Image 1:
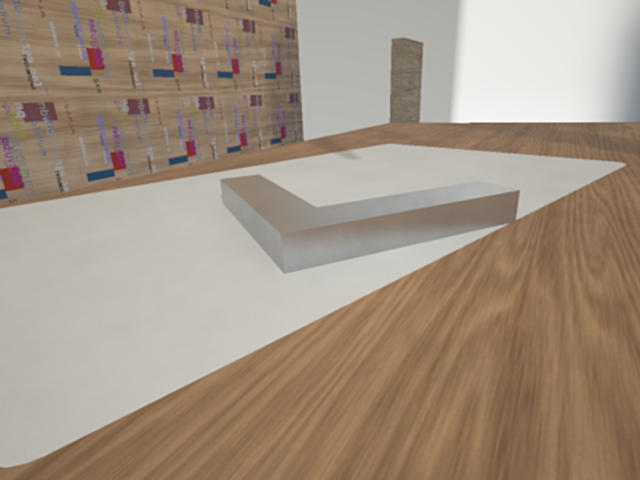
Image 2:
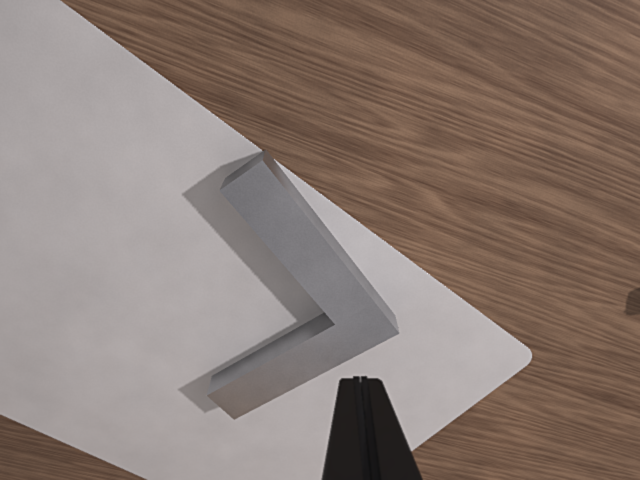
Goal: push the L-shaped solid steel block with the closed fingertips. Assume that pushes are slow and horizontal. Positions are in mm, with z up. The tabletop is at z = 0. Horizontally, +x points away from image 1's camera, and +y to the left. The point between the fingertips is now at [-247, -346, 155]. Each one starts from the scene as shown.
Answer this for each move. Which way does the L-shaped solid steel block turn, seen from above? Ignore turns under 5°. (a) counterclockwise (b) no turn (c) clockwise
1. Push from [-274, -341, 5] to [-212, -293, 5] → a
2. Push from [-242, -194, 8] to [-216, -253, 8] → b
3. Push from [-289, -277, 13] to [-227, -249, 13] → c
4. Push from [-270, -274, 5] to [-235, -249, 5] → c
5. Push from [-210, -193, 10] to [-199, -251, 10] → c
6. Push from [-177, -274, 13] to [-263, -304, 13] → c
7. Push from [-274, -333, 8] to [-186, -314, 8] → a
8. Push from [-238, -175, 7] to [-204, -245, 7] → c
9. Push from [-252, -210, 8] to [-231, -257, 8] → a
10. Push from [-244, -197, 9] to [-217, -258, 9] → b
